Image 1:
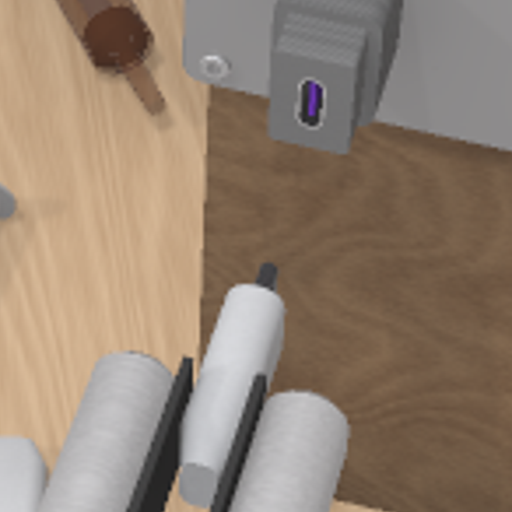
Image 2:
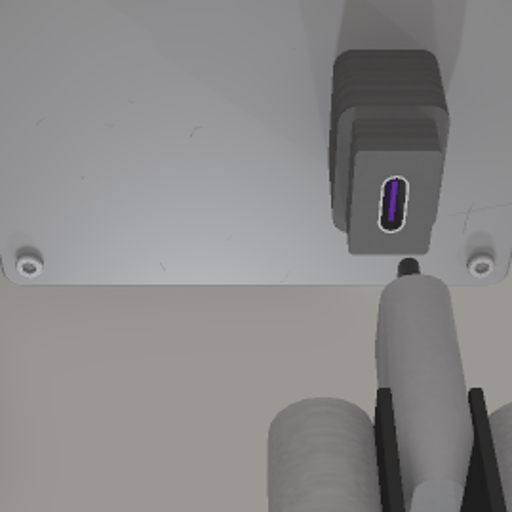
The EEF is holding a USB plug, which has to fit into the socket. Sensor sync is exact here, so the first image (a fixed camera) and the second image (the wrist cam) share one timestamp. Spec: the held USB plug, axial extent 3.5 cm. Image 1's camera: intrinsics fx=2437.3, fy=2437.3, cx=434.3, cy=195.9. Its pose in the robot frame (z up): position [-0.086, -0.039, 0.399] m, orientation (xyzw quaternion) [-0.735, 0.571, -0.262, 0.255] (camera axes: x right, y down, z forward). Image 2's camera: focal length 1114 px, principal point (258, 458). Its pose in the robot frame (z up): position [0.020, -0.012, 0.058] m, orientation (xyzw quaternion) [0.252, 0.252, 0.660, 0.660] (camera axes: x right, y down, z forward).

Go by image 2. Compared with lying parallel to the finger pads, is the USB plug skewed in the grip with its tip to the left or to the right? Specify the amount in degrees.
0°
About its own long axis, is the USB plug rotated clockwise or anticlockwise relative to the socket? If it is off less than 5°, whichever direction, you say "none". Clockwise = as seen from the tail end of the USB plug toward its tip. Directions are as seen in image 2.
none
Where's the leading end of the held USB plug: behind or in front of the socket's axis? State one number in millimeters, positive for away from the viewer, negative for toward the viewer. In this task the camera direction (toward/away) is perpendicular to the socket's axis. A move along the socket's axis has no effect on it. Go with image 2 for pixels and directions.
-8
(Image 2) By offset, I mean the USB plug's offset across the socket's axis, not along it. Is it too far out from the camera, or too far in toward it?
Too far in toward the camera, 8 mm.
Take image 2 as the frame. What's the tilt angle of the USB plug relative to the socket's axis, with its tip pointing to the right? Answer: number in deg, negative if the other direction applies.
0
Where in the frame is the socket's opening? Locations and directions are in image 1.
(310, 103)
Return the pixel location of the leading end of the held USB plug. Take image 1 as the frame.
(268, 280)
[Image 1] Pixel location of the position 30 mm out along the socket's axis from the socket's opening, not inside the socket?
(256, 256)
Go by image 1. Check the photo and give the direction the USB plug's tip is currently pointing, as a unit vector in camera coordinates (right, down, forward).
[0.21, -0.71, 0.67]
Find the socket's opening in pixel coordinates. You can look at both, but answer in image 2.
(393, 204)
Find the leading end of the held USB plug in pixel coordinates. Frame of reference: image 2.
(406, 283)
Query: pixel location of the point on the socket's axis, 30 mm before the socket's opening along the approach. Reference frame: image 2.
(412, 347)
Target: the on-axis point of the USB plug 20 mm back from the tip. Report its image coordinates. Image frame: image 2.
(421, 399)
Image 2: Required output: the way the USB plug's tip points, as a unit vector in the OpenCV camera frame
[0.00, -0.74, 0.67]
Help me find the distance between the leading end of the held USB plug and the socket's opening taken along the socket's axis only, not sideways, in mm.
27 mm
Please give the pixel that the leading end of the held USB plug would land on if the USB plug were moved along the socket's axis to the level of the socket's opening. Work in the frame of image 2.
(388, 157)
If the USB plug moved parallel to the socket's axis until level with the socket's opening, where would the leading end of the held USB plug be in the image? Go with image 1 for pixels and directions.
(316, 143)
